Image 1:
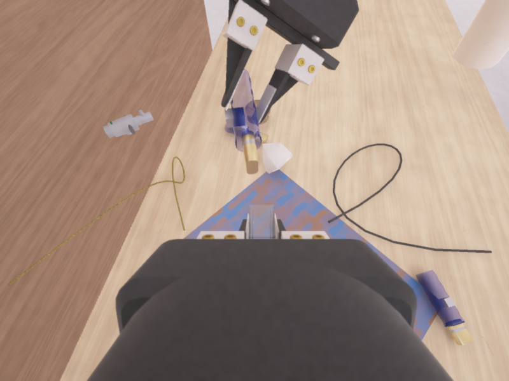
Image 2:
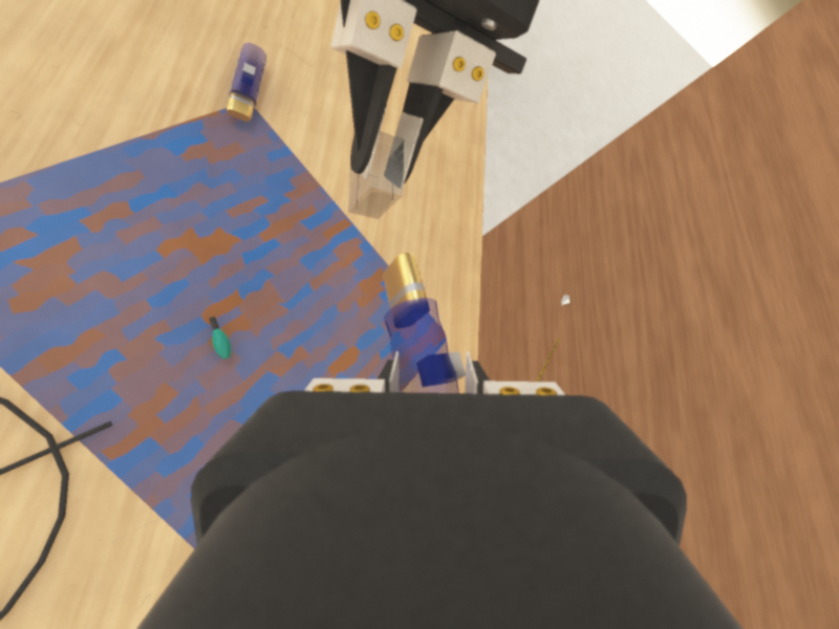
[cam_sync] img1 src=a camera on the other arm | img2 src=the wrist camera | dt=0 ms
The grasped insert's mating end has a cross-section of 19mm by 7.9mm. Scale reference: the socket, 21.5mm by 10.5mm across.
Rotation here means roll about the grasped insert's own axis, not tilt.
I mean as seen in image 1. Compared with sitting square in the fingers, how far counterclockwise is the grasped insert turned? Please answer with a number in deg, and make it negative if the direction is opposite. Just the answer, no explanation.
29
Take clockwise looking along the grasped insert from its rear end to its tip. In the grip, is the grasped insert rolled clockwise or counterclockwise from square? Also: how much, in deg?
29° clockwise
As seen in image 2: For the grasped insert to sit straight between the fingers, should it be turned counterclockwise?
Yes
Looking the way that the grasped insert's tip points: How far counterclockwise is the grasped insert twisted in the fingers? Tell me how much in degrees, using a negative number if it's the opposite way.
-29
